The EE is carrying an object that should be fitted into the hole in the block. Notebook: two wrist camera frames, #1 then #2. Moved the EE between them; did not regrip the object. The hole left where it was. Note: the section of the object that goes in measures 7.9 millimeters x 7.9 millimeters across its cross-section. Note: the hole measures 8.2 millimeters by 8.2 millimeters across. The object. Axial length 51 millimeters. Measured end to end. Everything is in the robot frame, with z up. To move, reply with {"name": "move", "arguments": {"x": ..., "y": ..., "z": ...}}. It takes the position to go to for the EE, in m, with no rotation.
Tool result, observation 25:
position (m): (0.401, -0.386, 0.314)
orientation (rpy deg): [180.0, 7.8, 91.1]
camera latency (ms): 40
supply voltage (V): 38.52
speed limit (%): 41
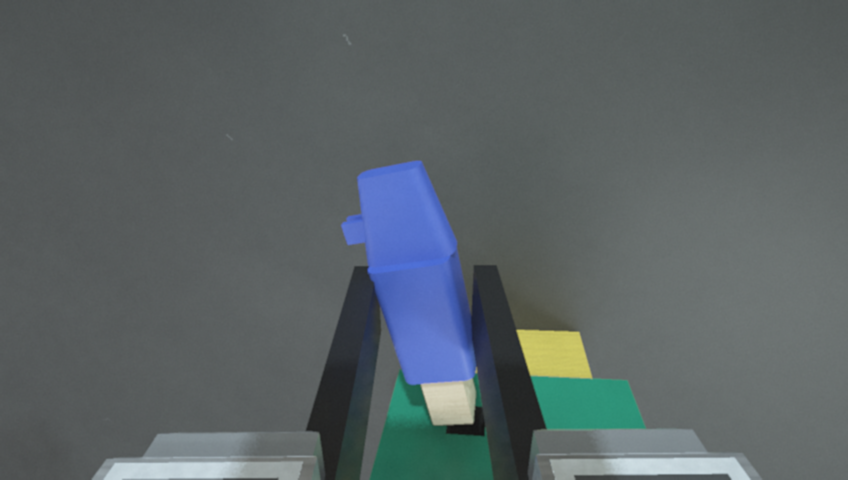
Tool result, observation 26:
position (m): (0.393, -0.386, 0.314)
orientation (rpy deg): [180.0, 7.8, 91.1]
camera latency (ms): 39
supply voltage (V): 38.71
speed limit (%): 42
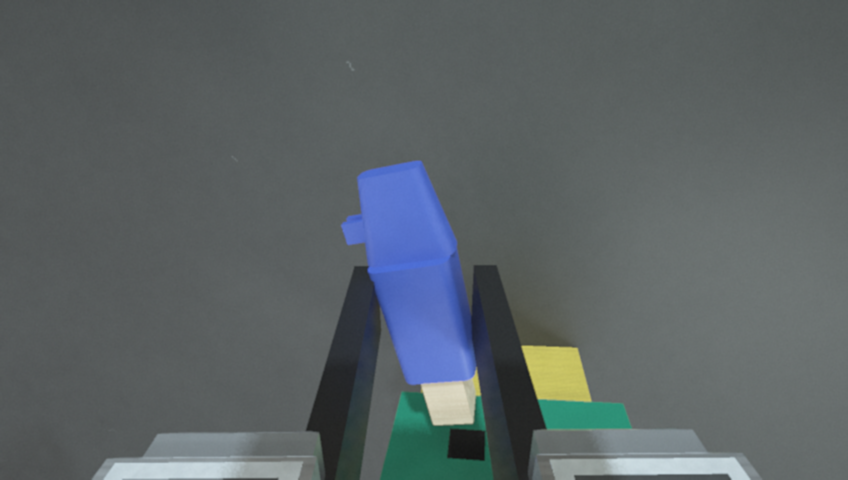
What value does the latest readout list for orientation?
[180.0, 7.8, 91.1]
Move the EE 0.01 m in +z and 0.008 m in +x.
{"name": "move", "arguments": {"x": 0.401, "y": -0.386, "z": 0.324}}
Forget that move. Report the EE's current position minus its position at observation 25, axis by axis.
(-0.008, 0.000, 0.000)
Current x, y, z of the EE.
(0.393, -0.386, 0.314)
